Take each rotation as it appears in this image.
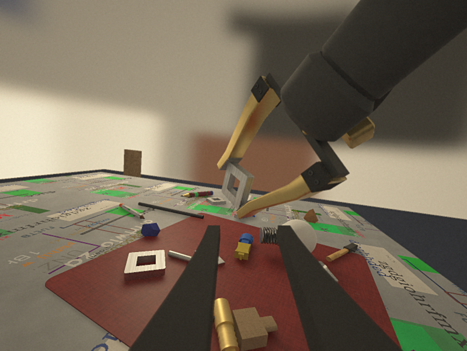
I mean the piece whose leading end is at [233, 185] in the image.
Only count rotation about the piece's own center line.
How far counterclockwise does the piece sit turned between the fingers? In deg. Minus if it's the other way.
31
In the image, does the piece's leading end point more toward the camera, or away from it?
toward
